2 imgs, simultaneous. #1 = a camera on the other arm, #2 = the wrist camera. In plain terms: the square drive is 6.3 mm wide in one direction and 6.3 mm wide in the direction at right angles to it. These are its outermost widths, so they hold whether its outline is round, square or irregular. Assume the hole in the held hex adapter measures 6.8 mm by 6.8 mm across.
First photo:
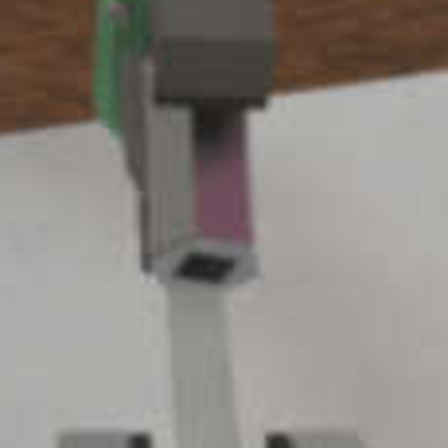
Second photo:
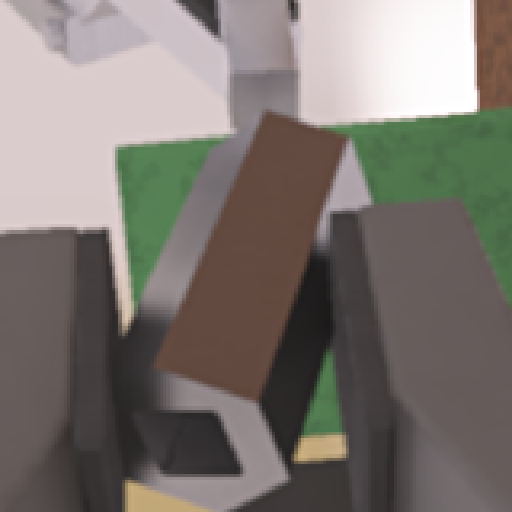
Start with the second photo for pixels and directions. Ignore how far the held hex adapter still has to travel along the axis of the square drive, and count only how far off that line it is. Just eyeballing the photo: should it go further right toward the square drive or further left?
It should go further left.
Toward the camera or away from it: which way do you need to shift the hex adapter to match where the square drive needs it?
Toward
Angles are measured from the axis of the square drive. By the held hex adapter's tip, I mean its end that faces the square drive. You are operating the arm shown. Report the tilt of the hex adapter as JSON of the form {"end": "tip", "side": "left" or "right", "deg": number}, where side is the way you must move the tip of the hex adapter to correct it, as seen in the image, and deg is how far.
{"end": "tip", "side": "left", "deg": 19}
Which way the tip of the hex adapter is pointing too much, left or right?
It points too much to the right.
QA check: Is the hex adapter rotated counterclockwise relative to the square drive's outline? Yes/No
Yes
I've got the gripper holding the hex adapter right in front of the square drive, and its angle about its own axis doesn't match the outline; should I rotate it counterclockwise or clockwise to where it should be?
Rotate it 17° clockwise.
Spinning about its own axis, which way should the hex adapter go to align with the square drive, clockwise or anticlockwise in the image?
It should go clockwise.
